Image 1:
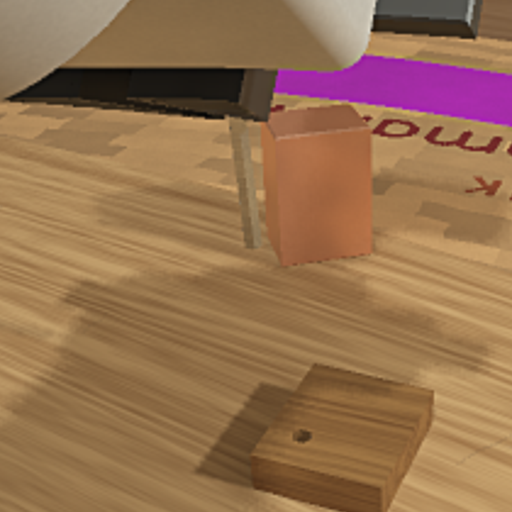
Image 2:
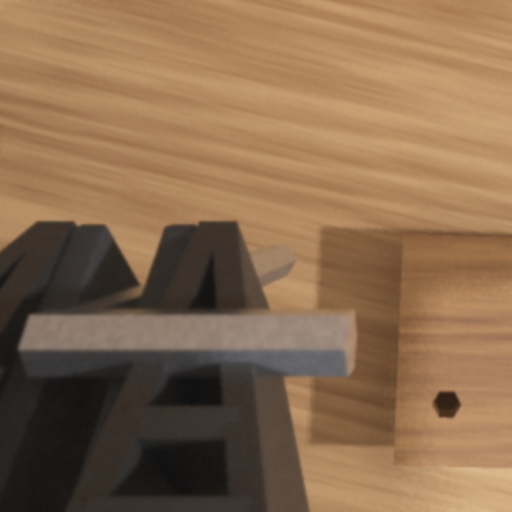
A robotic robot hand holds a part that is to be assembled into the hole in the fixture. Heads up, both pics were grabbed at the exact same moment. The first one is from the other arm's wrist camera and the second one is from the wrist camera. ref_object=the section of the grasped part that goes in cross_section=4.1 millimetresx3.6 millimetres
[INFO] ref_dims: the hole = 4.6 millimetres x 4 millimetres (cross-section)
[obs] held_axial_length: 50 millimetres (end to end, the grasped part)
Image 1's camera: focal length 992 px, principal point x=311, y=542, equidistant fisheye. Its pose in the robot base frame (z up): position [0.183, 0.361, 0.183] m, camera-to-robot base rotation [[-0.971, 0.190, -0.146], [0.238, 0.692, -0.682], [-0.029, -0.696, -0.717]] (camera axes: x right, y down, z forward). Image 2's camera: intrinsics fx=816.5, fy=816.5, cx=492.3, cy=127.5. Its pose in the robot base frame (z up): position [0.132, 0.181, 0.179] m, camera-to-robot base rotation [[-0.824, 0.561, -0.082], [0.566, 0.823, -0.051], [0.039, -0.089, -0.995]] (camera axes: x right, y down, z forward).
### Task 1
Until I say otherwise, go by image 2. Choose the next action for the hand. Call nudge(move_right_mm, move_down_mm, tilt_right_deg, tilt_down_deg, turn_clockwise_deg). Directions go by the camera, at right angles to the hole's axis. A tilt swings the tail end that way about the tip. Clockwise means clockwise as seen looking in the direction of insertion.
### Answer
nudge(19.3, 24.0, 2, -2, 2)
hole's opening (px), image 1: x=302, y=436
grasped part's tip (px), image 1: x=253, y=245
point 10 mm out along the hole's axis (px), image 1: x=300, y=398
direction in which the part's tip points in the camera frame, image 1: [0.08, 0.68, 0.73]
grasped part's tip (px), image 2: x=279, y=259
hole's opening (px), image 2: x=446, y=404
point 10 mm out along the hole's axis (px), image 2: x=445, y=422
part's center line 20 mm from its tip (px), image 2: x=224, y=281
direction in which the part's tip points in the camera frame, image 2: [0.00, 0.06, 1.00]
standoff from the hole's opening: 2.94 cm
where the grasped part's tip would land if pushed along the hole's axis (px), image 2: x=321, y=245
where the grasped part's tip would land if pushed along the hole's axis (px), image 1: x=261, y=356
